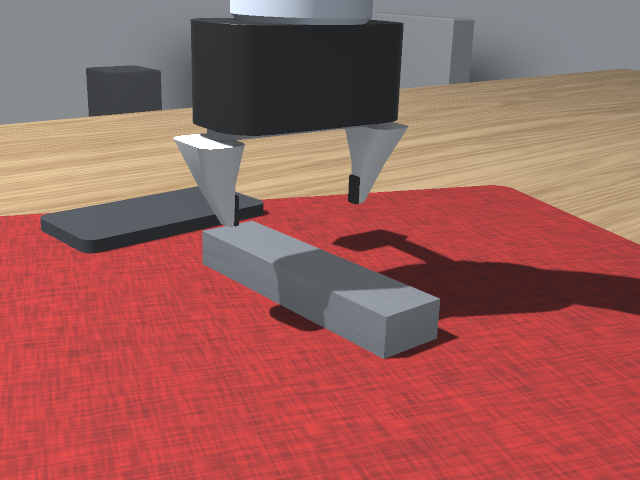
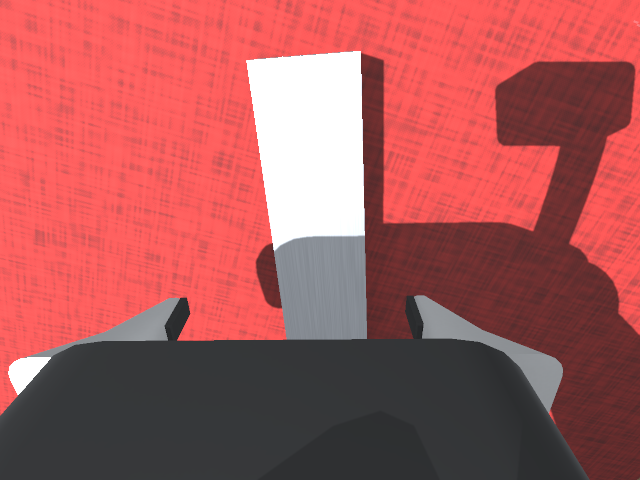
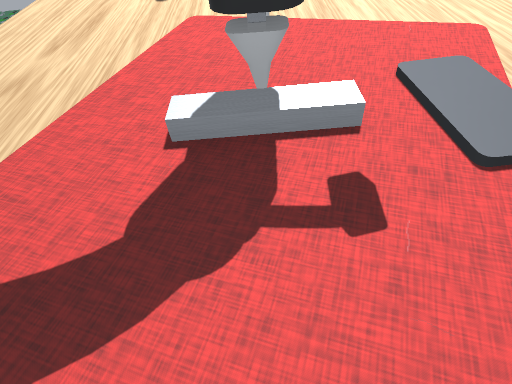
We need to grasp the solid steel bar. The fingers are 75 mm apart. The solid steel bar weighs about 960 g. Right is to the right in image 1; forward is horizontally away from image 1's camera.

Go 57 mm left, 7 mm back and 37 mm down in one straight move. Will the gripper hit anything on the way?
Yes.
